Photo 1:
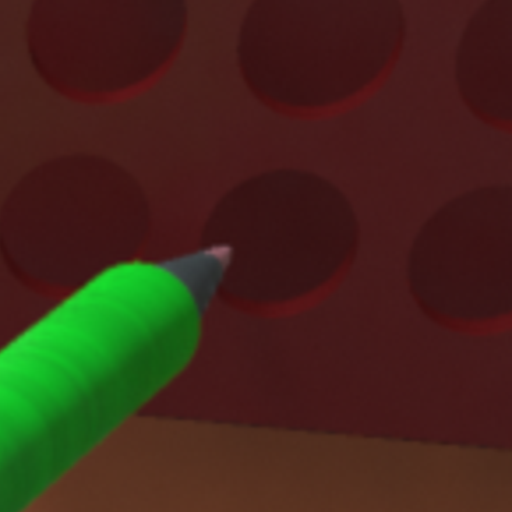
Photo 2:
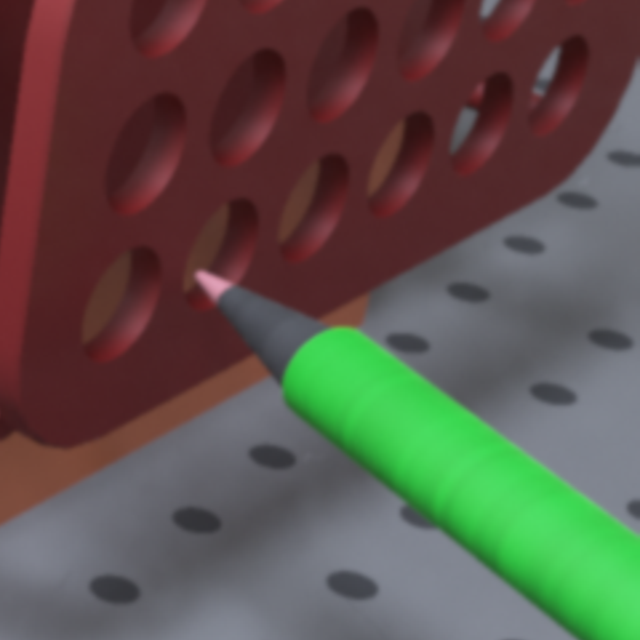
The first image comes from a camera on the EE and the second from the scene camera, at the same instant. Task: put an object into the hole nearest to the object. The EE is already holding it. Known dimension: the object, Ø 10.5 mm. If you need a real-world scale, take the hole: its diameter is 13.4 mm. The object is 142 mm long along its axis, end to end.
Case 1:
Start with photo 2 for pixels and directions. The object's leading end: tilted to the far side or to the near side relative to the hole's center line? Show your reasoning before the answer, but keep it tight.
If it were straight, the object would be seen about 63° from end-on
It's seen about 46° from end-on
Its back end leans 63 - 46 = 17° to the near side, so its leading end points to the far side
=> far side
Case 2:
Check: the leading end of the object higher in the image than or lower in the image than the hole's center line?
lower
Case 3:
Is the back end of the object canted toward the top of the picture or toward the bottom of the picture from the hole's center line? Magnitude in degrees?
down, 10°
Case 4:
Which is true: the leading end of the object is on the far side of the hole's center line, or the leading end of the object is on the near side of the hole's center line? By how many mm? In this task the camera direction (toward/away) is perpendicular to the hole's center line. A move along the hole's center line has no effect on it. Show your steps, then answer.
Photo 2: leading end at x=199, y=275, hole at x=221, y=254
Photo 1: leading end at x=225, y=252, hole at x=278, y=244
Let g be the gap along the axis, d the offset away from photo 2's camera, and s the offset downward in photo 2
s ≈ 3.0 mm
In photo 2 it looks -1.2 mm out along the axis: 0.89 g + 0.45 d = -1.2
In photo 1 it looks -4.4 mm across the axis (right is positive): 0.67 d - 0.74 s = -4.4
Solving: g = 0.3 mm, d = -3.3 mm
=> near side, 3.3 mm
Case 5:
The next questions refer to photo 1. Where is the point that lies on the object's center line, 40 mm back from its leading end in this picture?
x=56, y=392
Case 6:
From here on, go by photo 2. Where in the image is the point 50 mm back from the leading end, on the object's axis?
x=516, y=518
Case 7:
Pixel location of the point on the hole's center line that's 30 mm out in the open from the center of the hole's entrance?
x=473, y=360
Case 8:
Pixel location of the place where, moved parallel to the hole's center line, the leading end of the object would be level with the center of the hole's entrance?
x=196, y=274
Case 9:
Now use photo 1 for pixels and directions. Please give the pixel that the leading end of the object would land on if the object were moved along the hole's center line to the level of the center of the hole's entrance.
x=225, y=251
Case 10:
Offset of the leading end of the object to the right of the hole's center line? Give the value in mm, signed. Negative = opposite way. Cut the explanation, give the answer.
-4.4
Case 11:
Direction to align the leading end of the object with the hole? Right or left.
right
